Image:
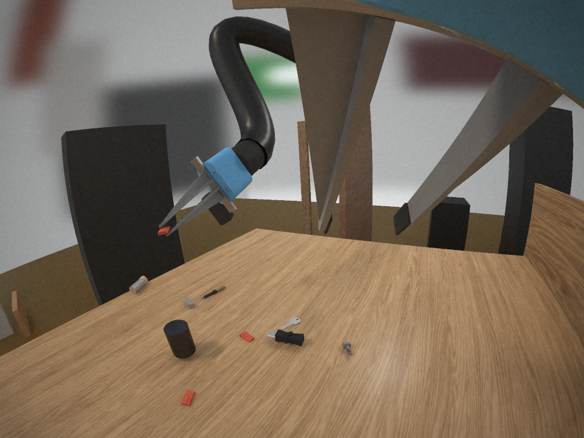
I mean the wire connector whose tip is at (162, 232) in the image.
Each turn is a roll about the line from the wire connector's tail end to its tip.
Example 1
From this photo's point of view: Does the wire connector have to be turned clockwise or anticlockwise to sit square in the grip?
anticlockwise
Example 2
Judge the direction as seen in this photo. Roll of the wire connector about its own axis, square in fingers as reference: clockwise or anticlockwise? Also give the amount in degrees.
27° clockwise
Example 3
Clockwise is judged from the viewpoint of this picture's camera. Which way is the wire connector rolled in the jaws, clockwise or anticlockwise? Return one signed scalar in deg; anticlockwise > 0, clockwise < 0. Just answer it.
-27
